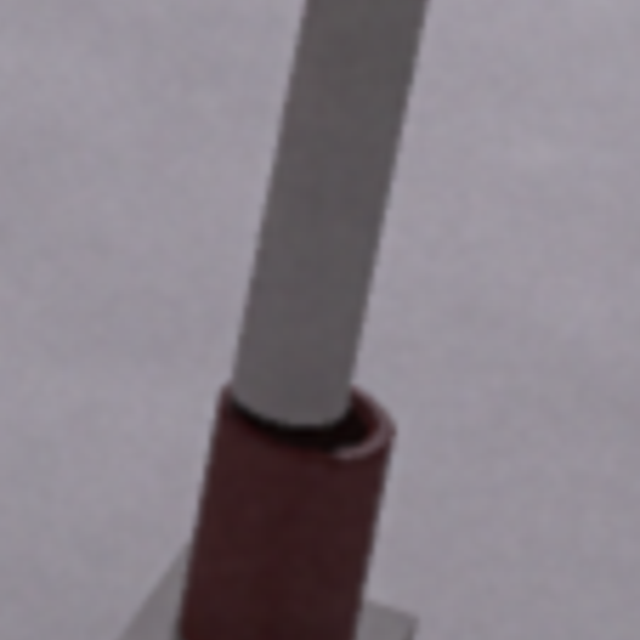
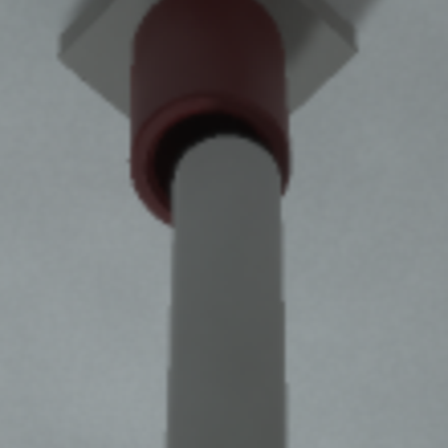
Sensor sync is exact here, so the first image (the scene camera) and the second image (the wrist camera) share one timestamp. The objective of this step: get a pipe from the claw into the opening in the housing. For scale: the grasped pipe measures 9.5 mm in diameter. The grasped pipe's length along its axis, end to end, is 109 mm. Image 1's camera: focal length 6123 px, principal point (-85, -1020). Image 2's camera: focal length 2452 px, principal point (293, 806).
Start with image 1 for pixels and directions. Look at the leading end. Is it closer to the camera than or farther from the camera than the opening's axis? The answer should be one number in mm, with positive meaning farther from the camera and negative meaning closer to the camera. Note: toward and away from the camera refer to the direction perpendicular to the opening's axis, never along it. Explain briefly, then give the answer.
Image 1: leading end at (288, 393), opening at (307, 412)
Image 2: leading end at (227, 184), opening at (210, 167)
Let g be the gap along the axis, d the offset away from image 1's camera, and s the offset to the right in image 1
s ≈ -1.7 mm
In image 1 it looks 1.1 mm out along the axis: 0.87 g + 0.49 d = 1.1
In image 2 it looks 1.4 mm across the axis (right is positive): -0.53 d - 0.85 s = 1.4
Solving: g = 1.2 mm, d = 0.1 mm
Final answer: 0.1

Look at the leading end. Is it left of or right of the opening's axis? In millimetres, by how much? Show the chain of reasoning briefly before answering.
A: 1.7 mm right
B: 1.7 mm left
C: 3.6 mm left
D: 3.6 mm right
Leading end at (288, 393), opening at (307, 412)
Gap along the axis ≈ 1.3 mm
Pushed straight in, it lands at (285, 408)
Its miss has a component of 21.7 px left
Scale that way ≈ 12.64 px/mm
Offset = 21.7 / 12.64 = 1.7 mm
Final answer: B

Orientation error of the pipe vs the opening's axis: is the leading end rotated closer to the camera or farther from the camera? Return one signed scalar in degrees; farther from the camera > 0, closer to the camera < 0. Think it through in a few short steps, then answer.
Leading end at (288, 393)
30 mm back along its center line: (356, 53)
If it were straight, that would be at (351, 56)
The difference has a component of 3.7 px farther from the camera
At about 5.68 px/mm, that's 3.7 / 5.68 = 0.7 mm
Its rear end leans asin(0.7 / 30) = 1° that way, so its leading end points closer to the camera
Final answer: -1
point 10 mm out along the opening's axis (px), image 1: (328, 301)
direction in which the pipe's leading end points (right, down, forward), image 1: [-0.16, 0.95, 0.27]
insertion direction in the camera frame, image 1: [-0.15, 0.95, 0.29]
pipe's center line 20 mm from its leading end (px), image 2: (227, 313)
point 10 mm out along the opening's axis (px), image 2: (212, 228)
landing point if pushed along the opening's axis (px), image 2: (227, 176)
